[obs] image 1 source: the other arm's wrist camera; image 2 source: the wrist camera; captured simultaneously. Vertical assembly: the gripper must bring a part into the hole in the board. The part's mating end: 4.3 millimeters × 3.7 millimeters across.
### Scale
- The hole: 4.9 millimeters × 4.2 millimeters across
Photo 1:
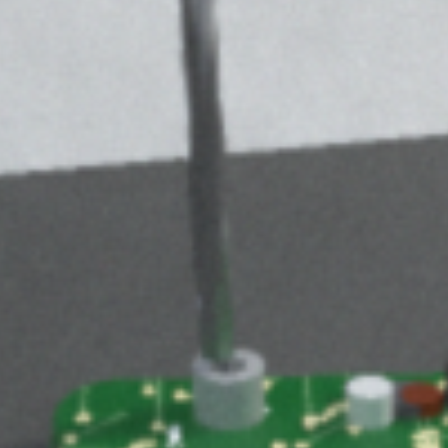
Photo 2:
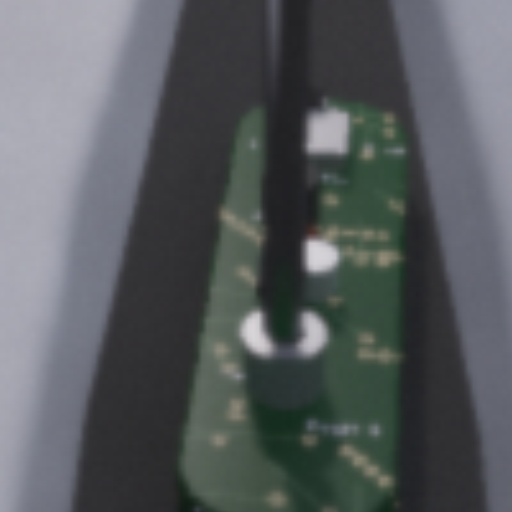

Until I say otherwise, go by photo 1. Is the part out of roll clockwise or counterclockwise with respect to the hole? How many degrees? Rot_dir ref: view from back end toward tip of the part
Unclear from this view: probably between 8 degrees clockwise and 20 degrees counterclockwise. I'd look again from closer, or from another side.
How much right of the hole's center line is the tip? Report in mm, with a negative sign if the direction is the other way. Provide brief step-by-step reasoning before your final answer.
Tip at (217, 355), hole at (228, 365)
Gap along the axis ≈ 1.3 mm
Pushed straight in, it lands at (217, 365)
Its miss has a component of 10.7 px left
Scale that way ≈ 8.72 px/mm
Offset = 10.7 / 8.72 = 1.2 mm
So: -1.2
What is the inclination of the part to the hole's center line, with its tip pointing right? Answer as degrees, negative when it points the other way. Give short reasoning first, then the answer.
Tip at (217, 355)
30 mm back along its center line: (203, 105)
If it were straight, that would be at (210, 104)
The difference has a component of 6.7 px left
At about 9.3 px/mm, that's 6.7 / 9.3 = 0.7 mm
Its back end leans asin(0.7 / 30) = 1° that way, so its tip points right
So: 1
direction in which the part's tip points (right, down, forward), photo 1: [0.01, 0.81, 0.59]
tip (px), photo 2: (283, 329)
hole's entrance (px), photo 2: (284, 332)
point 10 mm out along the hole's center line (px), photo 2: (285, 249)
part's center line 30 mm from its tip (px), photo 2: (286, 72)
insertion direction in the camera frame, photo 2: [0.02, 0.92, 0.39]
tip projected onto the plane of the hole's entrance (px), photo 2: (283, 340)
